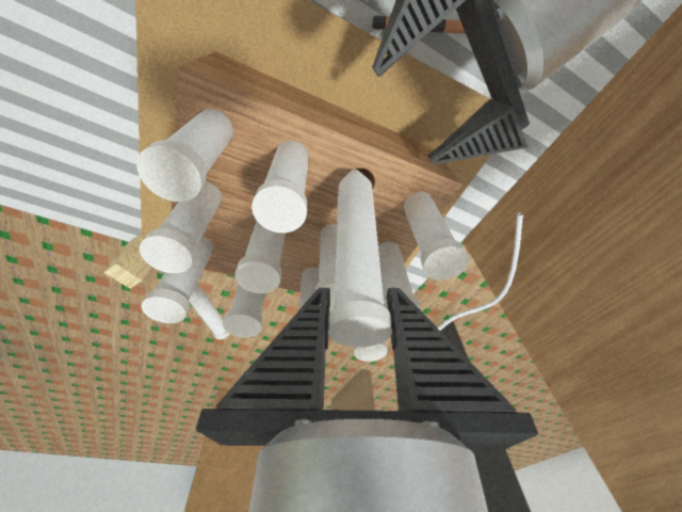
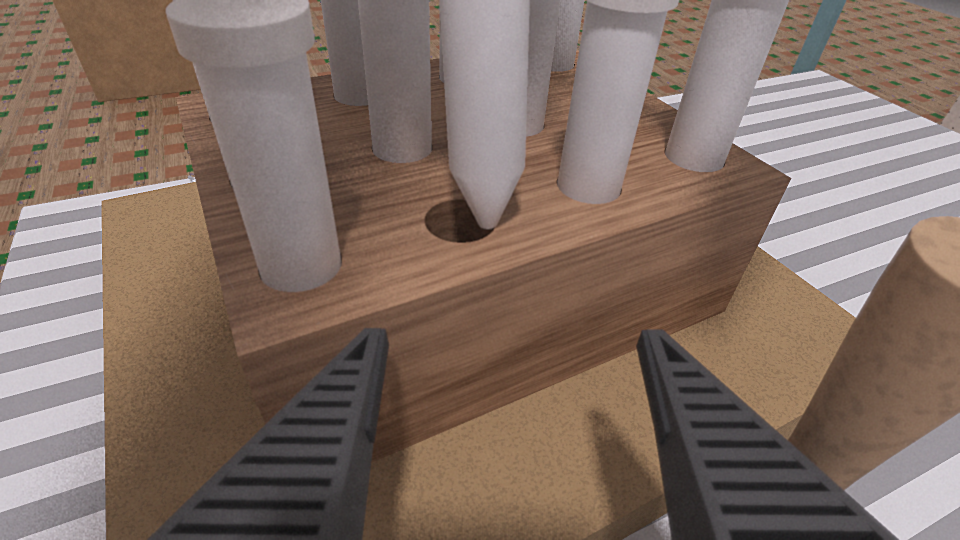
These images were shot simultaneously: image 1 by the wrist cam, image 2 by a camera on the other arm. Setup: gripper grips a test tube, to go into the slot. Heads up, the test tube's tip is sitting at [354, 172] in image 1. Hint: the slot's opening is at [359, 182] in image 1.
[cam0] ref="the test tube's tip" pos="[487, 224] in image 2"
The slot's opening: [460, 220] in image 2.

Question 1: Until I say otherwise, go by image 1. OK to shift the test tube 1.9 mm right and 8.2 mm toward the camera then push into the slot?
Not yet. That move goes the wrong way. Tilt the test tube's rear end 4.3° right and 6.6° toward the camera, pivoting on its tip. Move the test tube 1.9 mm right and 8.2 mm away from the camera. Then guide it straight in.
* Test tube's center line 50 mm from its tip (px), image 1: [356, 222]
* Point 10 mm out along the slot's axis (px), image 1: [360, 189]
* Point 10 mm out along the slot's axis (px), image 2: [461, 192]
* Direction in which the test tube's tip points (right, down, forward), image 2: [0.02, 0.82, 0.57]
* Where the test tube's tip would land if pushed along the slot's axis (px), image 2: [487, 225]
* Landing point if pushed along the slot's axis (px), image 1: [354, 172]
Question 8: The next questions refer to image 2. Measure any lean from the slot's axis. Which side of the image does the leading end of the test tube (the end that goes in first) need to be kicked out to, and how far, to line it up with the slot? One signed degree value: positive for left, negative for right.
3.9°
